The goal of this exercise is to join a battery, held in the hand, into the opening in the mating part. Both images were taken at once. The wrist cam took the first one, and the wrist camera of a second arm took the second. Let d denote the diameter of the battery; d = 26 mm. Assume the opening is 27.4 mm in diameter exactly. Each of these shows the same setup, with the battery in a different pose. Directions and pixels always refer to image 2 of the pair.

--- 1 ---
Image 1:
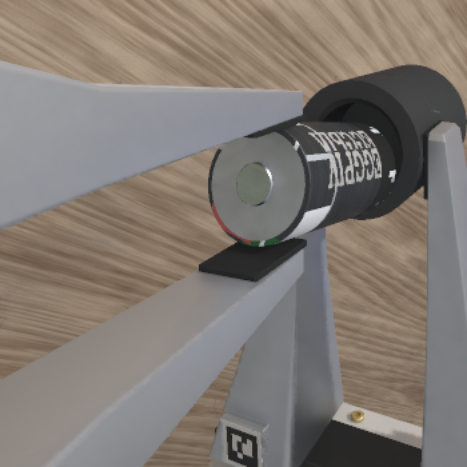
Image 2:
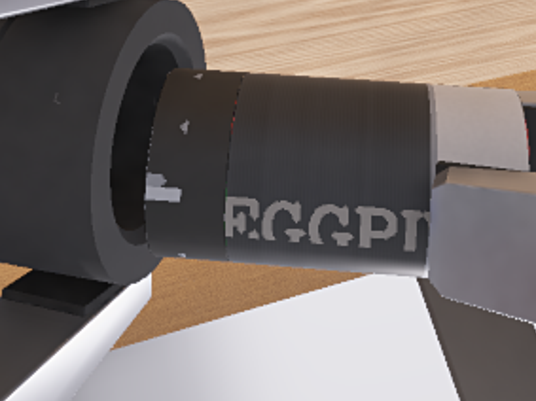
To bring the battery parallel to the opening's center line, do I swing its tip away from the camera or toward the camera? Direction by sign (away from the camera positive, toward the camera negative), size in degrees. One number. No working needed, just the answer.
10
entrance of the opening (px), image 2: [157, 135]
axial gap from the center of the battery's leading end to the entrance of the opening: 3.2 mm

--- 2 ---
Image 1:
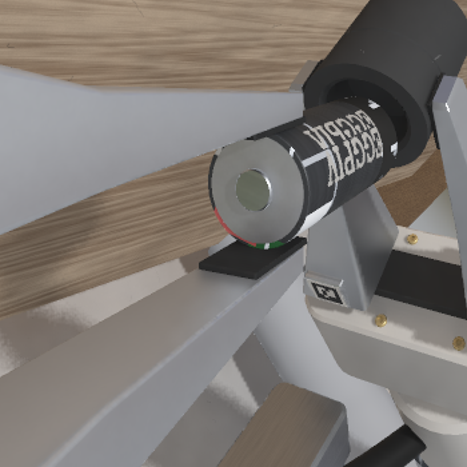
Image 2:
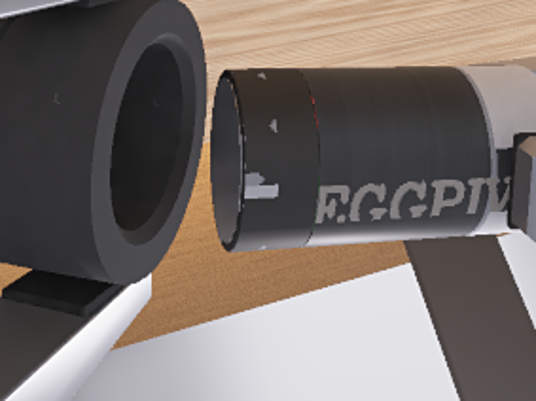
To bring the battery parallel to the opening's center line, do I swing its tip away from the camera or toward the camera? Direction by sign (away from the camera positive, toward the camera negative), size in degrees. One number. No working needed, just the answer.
29
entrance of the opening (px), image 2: [157, 135]
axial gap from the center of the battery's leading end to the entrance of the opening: 10.4 mm

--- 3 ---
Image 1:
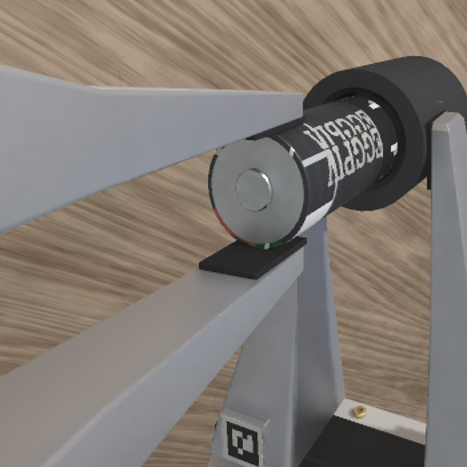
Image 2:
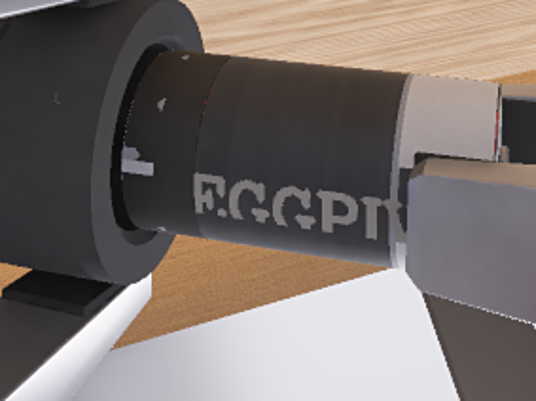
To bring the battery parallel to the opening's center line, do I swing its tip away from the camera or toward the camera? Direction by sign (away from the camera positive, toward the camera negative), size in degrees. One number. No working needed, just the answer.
0
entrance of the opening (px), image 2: [157, 135]
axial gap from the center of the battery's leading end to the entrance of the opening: 0.2 mm
